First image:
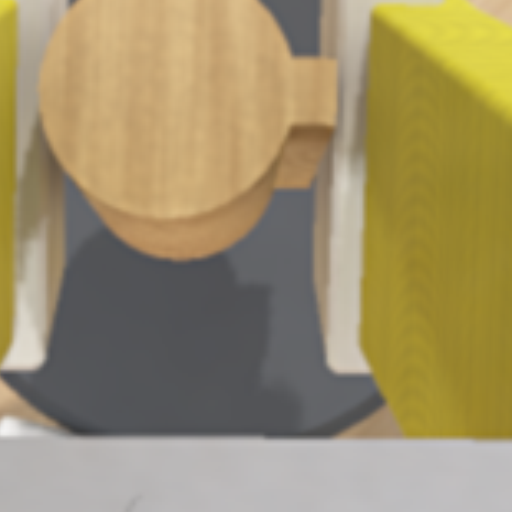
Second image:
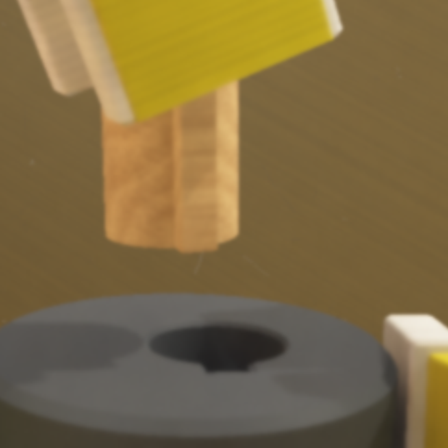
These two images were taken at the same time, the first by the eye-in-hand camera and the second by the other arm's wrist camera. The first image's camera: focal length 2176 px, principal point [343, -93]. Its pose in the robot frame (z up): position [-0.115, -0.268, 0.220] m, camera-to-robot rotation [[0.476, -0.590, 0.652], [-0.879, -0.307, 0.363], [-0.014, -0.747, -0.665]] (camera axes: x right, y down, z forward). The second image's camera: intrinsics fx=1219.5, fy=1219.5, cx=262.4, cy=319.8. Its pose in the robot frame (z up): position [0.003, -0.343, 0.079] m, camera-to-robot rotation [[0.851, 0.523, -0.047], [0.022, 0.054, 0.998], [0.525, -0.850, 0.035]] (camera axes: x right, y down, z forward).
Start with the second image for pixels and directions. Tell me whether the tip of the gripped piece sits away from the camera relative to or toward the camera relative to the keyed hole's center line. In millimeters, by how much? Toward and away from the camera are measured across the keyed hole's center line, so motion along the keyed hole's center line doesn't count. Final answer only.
toward, 0.3 mm
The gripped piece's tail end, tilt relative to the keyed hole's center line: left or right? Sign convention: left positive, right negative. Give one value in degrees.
2.1
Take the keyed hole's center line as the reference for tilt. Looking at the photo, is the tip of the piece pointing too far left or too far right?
It's pointing too far right.
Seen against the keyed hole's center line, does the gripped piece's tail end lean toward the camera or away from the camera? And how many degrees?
away, 0.1°
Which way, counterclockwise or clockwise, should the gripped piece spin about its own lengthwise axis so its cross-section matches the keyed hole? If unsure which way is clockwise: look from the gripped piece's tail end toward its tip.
clockwise
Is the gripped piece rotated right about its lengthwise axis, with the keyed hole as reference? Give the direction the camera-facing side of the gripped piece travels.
yes
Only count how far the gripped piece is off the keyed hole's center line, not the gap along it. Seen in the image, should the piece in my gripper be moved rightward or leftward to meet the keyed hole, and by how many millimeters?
Rightward, 5.7 mm
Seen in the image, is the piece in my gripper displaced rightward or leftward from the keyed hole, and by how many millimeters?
Leftward, 5.7 mm
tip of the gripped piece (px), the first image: [181, 161]
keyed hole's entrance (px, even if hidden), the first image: [202, 120]
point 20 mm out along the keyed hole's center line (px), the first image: [203, 81]
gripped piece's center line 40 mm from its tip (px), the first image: [169, 99]
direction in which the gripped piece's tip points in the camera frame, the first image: [-0.05, 0.21, 0.98]
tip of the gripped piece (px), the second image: [172, 232]
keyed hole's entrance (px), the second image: [216, 341]
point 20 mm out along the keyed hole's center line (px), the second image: [221, 179]
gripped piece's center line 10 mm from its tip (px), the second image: [170, 148]
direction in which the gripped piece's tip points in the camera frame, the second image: [0.00, 0.96, 0.28]
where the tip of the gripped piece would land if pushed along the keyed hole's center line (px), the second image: [170, 341]
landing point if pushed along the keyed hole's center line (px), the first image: [182, 182]
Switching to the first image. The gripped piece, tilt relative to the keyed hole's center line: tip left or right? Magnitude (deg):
right, 0.8°
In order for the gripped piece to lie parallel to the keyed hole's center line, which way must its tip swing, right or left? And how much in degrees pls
left, 0.8°
